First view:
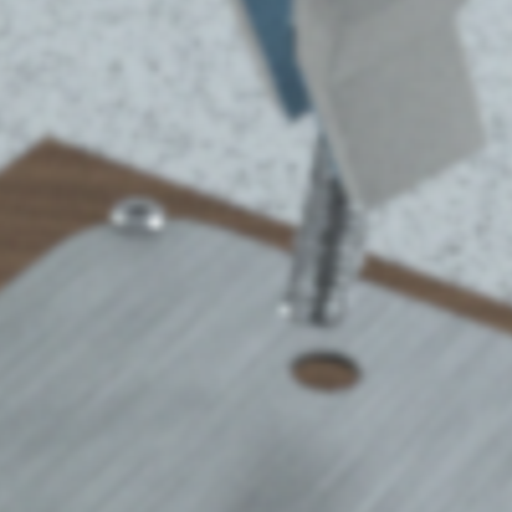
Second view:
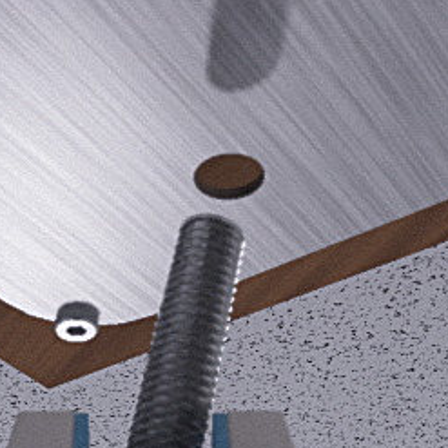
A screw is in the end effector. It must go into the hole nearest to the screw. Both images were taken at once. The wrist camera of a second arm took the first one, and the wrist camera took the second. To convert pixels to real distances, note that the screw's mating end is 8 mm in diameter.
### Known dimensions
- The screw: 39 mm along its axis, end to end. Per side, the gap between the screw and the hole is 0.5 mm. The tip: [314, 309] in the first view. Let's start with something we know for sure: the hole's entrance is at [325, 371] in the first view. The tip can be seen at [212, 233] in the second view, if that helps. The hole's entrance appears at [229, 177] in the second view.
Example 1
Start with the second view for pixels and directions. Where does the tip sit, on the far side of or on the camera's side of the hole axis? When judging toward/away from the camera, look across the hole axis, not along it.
camera's side
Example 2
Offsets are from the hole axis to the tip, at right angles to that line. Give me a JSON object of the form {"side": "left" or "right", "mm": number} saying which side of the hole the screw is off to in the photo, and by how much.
{"side": "left", "mm": 2.4}
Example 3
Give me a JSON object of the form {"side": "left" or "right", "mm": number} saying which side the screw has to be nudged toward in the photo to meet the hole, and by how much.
{"side": "right", "mm": 2.4}
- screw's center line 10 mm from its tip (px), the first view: [328, 248]
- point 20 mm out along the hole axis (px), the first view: [337, 232]
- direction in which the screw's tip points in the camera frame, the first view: [-0.19, 0.64, 0.74]
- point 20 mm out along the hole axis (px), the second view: [236, 308]
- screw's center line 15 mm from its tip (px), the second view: [188, 340]
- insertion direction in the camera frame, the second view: [0.00, -0.81, 0.59]
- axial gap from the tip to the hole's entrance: 11.7 mm
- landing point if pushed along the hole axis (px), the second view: [208, 158]
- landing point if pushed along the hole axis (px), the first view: [308, 389]
